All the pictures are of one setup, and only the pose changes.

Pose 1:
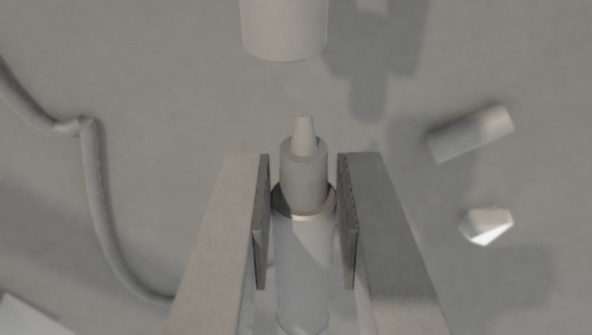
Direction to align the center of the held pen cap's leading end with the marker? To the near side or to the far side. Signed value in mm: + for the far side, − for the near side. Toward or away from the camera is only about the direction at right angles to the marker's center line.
-4
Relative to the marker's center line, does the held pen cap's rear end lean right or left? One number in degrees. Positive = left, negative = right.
-0.1

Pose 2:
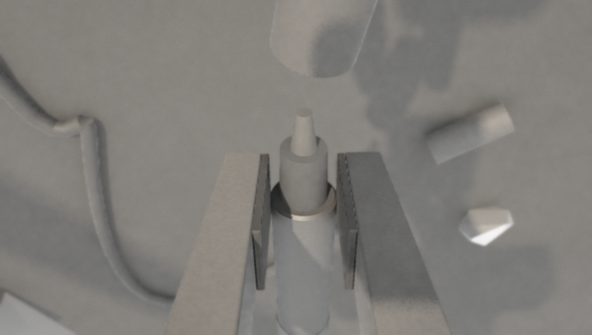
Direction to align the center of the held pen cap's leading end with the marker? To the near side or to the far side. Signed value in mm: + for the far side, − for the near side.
+1
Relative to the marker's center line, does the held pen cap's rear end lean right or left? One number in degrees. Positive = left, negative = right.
-10.9

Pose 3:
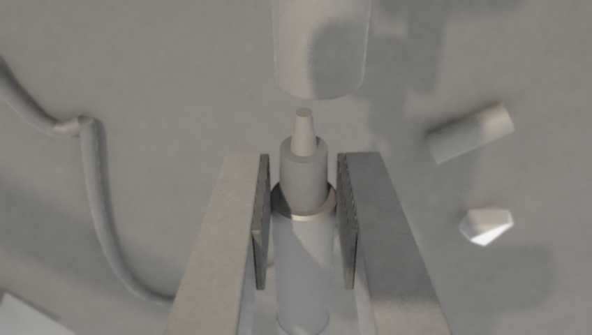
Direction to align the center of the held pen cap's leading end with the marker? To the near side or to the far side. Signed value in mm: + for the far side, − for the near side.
+3
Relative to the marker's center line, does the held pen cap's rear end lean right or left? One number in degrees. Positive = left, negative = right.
0.0

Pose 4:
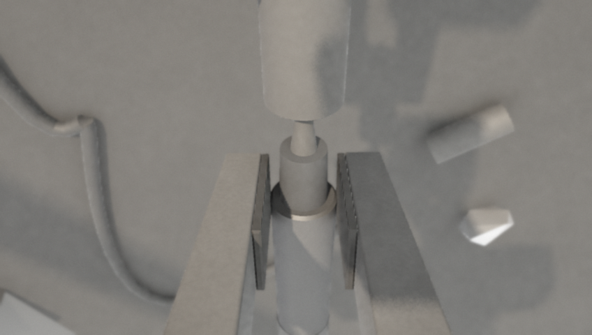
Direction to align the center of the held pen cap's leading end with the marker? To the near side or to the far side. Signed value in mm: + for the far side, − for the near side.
0
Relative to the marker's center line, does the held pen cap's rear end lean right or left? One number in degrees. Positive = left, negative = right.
0.0

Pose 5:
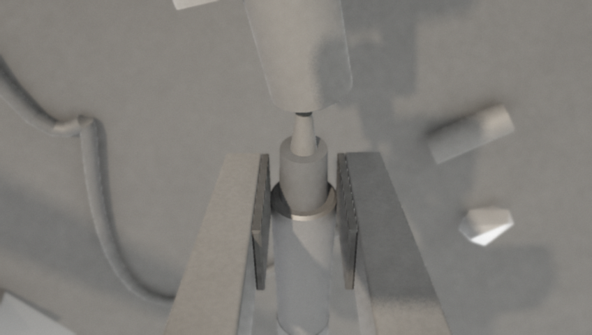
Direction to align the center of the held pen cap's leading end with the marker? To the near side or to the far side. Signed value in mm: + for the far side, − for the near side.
+1
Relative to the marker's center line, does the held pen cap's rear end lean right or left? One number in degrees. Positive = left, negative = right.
+11.6
